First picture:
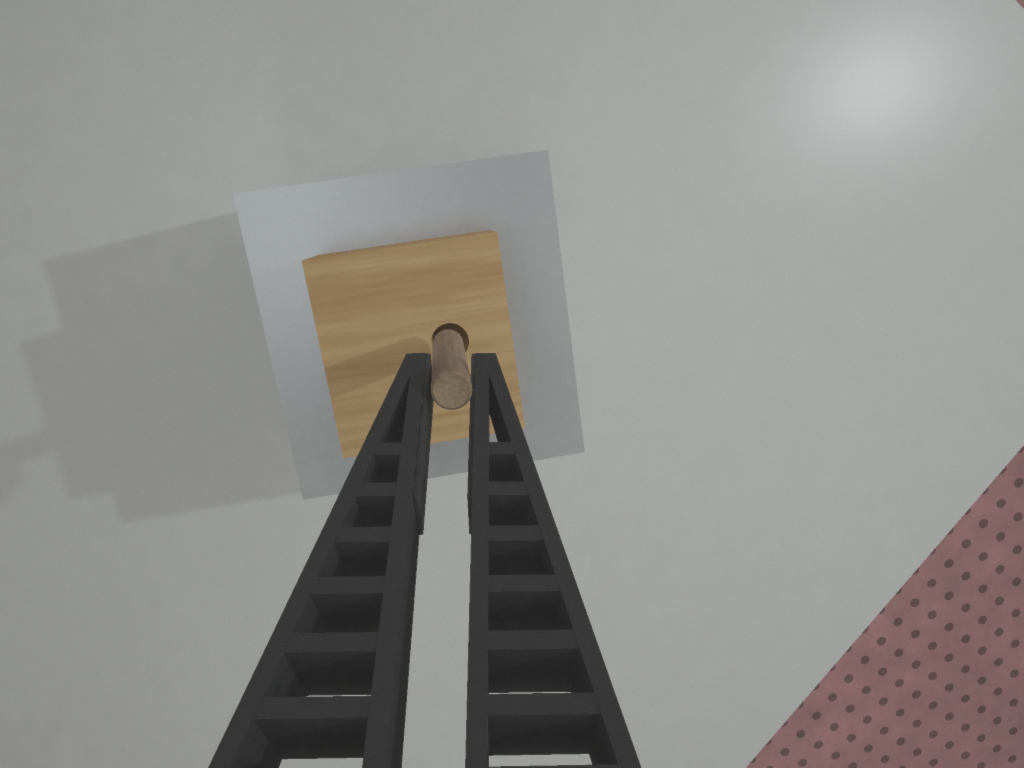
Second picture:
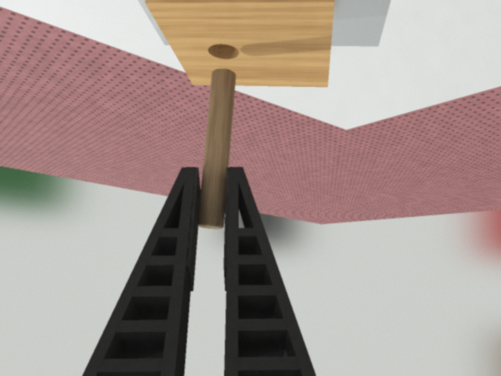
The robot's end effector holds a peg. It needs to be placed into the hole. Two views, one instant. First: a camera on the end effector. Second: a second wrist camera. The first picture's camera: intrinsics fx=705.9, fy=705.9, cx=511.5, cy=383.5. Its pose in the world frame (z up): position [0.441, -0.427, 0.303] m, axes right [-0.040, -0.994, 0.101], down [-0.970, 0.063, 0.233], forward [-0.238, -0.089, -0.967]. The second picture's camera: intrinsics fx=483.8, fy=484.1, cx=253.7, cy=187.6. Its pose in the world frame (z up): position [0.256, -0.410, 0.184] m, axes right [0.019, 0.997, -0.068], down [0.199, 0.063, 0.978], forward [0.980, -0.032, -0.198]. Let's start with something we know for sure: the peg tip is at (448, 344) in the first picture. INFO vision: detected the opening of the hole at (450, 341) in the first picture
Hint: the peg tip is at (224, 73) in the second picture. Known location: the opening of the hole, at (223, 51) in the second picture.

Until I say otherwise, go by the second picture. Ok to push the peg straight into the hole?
Yes. It's lined up and straight, so slide it straight in.
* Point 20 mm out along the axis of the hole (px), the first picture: (451, 355)
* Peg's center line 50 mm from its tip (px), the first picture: (451, 388)
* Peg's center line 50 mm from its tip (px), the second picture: (211, 221)
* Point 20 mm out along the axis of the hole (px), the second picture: (218, 108)
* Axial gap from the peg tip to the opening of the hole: 7.3 mm
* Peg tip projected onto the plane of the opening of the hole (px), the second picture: (225, 52)
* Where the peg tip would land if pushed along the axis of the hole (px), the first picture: (447, 339)
